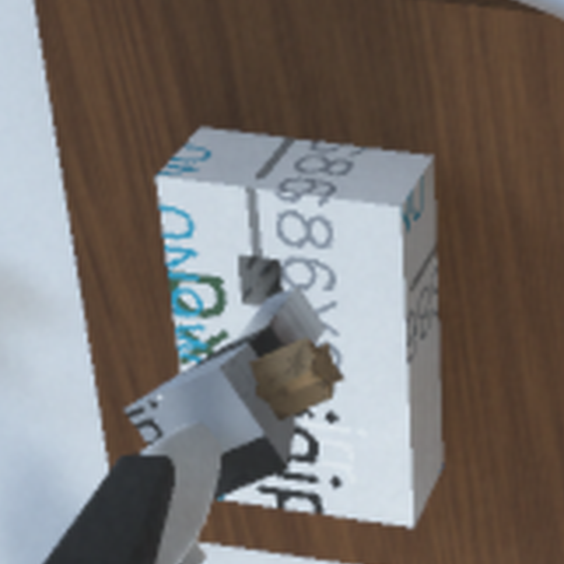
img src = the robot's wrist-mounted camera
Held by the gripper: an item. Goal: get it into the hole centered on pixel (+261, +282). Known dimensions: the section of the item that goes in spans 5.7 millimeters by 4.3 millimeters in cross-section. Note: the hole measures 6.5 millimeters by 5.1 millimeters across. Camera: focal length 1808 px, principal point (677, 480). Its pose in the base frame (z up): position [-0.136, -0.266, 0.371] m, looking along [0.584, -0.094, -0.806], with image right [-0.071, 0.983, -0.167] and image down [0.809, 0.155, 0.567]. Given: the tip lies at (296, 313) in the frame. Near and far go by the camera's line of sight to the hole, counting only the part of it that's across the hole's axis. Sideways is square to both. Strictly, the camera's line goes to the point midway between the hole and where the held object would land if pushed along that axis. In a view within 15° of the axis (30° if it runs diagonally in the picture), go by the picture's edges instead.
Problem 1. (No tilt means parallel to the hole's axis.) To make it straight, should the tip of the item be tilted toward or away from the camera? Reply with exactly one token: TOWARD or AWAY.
TOWARD

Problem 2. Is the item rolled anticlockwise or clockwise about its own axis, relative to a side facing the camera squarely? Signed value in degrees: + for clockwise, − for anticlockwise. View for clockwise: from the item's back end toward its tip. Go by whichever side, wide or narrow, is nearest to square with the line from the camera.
25

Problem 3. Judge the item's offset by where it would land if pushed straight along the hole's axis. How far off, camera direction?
7.9 mm too close to the camera.

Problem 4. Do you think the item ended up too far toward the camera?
Yes

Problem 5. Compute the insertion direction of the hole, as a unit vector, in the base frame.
[0.00, 0.00, -1.00]

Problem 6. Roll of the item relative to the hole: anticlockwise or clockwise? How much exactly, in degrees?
31 deg anticlockwise

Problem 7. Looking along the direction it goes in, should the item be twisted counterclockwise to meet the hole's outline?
No.

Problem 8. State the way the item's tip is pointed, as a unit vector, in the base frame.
[0.06, -0.02, -1.00]

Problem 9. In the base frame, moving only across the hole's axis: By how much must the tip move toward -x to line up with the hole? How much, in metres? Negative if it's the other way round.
-0.0040

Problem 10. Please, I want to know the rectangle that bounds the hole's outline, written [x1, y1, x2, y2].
[236, 253, 284, 310]

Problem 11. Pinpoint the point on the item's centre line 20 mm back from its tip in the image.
(231, 404)

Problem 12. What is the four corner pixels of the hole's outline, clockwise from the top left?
(236, 253), (280, 259), (284, 310), (241, 304)

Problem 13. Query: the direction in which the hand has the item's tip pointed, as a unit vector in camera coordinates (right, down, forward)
[0.14, -0.52, 0.84]

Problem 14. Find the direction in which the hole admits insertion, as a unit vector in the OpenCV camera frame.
[0.17, -0.57, 0.81]

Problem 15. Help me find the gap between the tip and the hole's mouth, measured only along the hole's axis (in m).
0.0116

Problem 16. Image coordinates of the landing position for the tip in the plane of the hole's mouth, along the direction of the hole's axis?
(332, 262)

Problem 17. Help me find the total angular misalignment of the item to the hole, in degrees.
4
